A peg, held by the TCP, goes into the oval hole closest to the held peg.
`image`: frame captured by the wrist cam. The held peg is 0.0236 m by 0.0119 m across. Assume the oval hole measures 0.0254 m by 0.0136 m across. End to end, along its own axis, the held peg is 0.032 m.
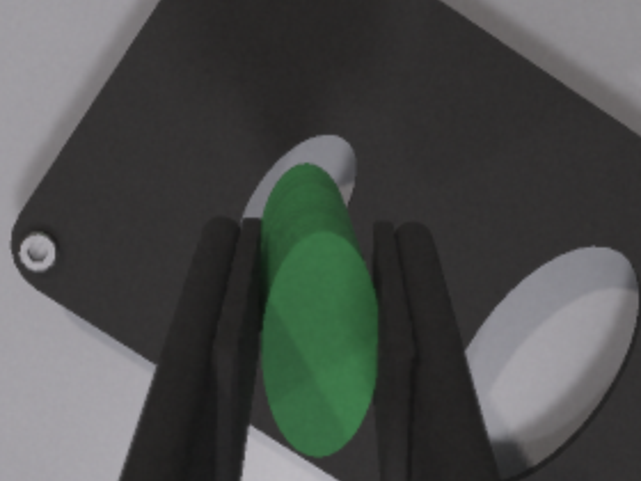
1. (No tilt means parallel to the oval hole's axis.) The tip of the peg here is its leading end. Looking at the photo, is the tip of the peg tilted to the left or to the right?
To the left.

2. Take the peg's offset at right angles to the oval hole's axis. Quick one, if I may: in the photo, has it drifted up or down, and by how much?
Up, 1.0 mm

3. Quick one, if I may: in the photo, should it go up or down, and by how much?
Down, 1.0 mm

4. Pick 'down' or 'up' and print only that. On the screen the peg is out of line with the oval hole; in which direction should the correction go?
down

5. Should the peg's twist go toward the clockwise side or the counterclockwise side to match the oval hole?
clockwise

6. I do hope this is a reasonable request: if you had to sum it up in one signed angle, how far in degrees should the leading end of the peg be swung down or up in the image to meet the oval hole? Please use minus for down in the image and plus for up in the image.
-3°

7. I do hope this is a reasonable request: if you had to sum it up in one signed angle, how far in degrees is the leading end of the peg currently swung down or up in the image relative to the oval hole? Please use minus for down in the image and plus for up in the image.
+3°
